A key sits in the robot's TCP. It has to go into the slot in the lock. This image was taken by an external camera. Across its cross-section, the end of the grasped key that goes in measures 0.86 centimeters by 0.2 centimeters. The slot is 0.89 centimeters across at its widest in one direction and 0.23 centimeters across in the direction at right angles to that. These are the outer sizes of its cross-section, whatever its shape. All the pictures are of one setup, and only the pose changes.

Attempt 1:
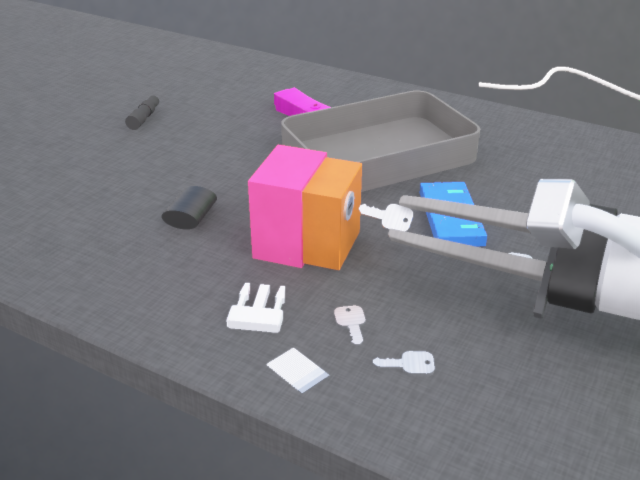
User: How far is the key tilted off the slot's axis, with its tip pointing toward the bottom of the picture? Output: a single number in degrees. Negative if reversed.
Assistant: -6.0

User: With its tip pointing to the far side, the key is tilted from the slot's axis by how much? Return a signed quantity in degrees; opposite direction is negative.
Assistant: -2.5

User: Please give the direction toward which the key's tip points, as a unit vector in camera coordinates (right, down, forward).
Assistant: [-0.94, -0.28, 0.21]

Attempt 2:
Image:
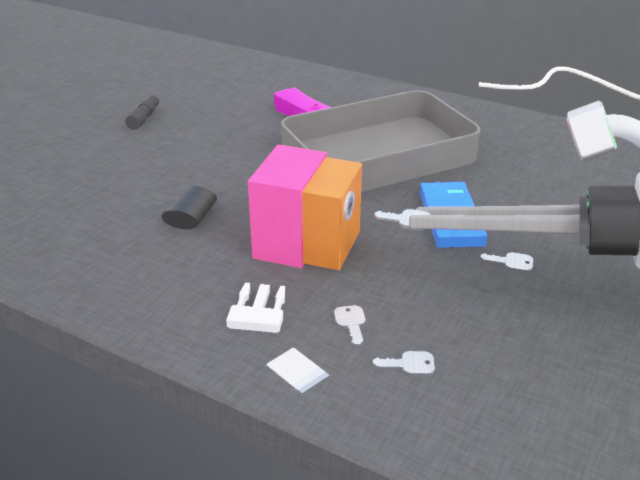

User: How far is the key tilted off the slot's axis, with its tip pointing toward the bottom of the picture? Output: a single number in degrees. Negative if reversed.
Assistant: 2.2

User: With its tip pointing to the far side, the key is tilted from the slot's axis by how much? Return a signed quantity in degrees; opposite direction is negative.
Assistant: 0.1

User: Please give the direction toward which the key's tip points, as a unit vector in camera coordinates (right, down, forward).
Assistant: [-0.95, -0.14, 0.26]

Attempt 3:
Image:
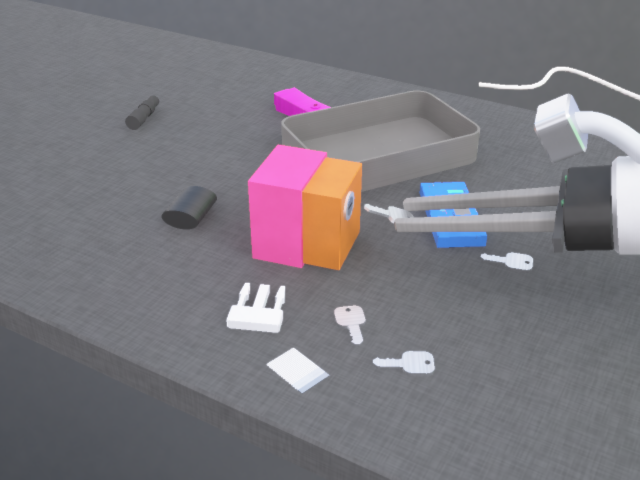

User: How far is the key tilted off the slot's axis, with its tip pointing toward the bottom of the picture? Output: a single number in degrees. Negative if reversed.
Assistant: -6.1

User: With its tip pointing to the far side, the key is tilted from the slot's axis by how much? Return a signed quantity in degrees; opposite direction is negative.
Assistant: -28.8

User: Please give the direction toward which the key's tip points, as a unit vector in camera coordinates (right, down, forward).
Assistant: [-0.93, -0.26, -0.24]

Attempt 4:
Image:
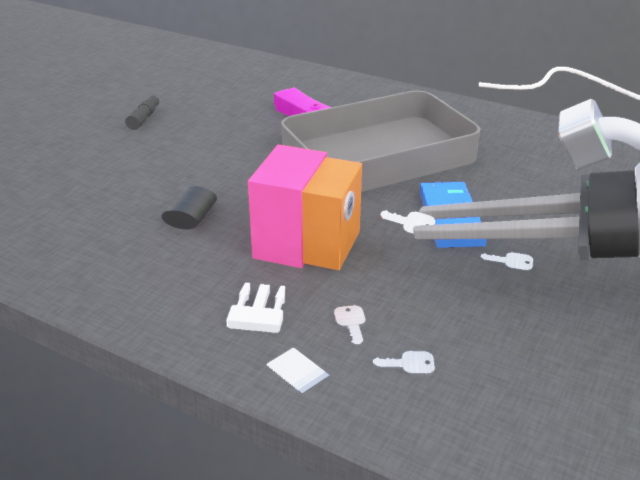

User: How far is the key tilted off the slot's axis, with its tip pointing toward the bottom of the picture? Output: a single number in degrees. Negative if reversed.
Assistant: -6.3

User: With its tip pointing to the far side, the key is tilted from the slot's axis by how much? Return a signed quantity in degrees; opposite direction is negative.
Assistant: 0.7

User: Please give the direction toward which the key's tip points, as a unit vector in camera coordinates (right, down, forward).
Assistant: [-0.92, -0.29, 0.27]

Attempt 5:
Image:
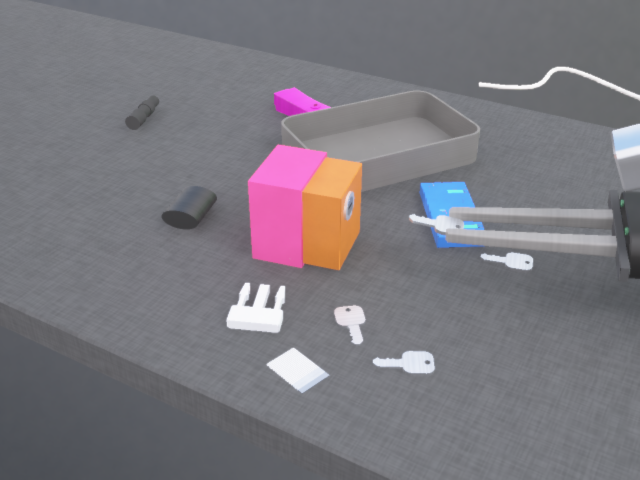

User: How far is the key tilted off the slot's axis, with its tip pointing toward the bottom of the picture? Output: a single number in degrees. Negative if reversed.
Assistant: -2.6

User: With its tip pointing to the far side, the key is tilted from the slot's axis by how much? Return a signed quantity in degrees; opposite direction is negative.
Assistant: -8.7

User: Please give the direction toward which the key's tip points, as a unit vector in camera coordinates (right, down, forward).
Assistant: [-0.97, -0.22, 0.11]
